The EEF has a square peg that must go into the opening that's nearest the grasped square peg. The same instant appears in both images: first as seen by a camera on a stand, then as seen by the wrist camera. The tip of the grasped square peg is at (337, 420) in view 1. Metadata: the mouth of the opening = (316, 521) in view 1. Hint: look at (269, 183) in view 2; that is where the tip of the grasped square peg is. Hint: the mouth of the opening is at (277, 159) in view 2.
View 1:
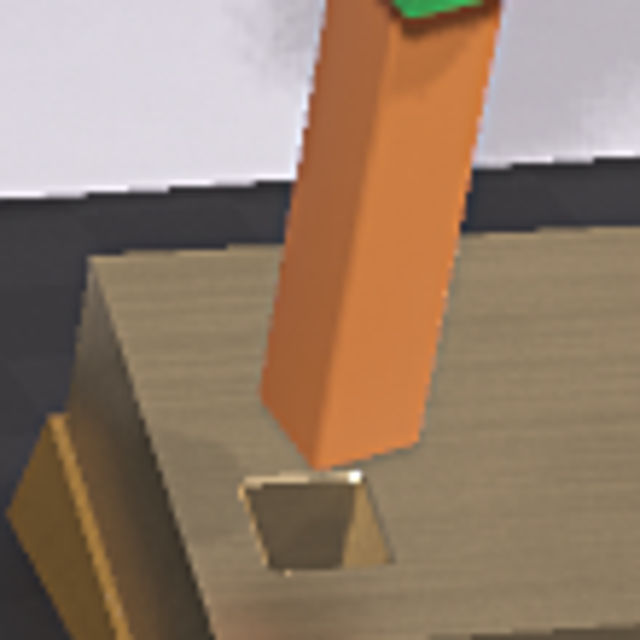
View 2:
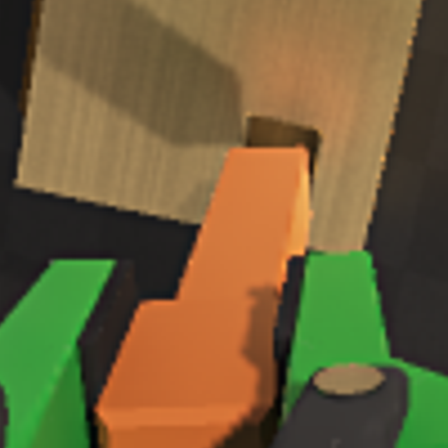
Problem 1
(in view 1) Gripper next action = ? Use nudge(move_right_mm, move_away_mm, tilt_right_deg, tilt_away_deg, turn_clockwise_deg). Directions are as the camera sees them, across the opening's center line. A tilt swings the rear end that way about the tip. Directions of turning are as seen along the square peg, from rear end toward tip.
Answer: nudge(0.0, 0.0, 1, 0, 15)
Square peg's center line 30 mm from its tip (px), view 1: (391, 127)
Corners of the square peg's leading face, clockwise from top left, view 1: (254, 395), (360, 365), (420, 444), (313, 475)
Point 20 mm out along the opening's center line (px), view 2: (263, 207)
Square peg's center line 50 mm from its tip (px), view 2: (225, 353)
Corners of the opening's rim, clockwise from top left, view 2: (246, 114), (321, 131), (306, 202), (232, 186)
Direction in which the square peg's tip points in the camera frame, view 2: [-0.03, -0.36, 0.93]
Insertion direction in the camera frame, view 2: [-0.03, -0.35, 0.94]
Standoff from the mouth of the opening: 10.9 mm
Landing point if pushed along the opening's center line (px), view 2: (276, 158)
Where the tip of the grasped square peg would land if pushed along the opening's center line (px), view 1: (316, 520)
